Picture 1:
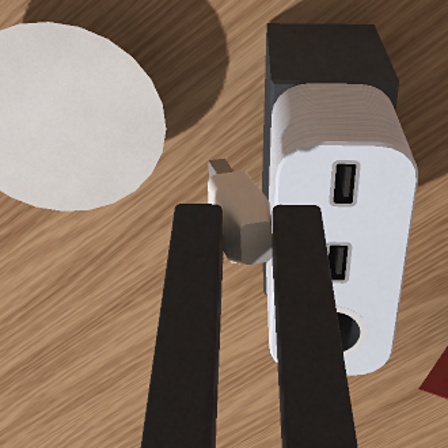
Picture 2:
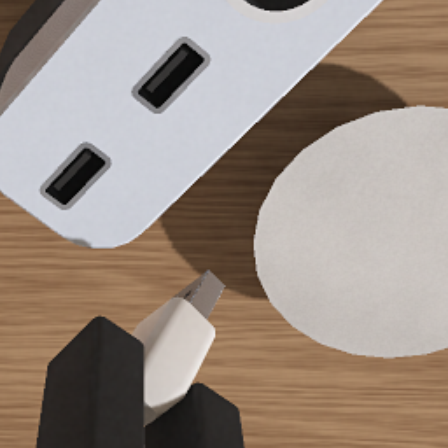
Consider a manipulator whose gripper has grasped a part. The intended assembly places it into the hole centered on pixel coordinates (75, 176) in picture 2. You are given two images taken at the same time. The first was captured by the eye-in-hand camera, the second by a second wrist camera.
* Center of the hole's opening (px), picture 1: [344, 183]
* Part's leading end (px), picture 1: [217, 181]
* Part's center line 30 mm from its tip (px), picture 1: [250, 233]
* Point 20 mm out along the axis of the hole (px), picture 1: [356, 236]
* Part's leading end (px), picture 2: [197, 292]
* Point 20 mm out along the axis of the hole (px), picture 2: [65, 234]
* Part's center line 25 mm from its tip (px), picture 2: [150, 374]
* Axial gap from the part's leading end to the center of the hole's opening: 4 mm
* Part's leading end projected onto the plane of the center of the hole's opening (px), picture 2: [196, 281]
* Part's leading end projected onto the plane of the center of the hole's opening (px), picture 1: [218, 173]
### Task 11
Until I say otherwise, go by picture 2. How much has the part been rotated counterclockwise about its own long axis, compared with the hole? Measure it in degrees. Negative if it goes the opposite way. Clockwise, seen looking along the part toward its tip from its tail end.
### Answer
1
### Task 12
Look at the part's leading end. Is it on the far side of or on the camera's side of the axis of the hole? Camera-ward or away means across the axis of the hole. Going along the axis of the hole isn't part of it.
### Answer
Far side
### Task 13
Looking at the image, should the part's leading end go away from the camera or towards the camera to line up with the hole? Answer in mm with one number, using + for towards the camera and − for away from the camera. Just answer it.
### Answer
23
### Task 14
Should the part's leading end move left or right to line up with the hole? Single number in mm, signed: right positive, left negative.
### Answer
-24
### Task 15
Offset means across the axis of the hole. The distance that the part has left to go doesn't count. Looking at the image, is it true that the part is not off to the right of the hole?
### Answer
No
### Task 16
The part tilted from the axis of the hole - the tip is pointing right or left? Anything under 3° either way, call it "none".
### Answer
Right
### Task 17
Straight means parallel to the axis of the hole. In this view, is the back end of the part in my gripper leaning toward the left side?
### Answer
Yes
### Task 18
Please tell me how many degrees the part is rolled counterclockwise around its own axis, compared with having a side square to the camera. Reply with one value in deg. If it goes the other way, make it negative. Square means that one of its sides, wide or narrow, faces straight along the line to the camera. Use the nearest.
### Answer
-18
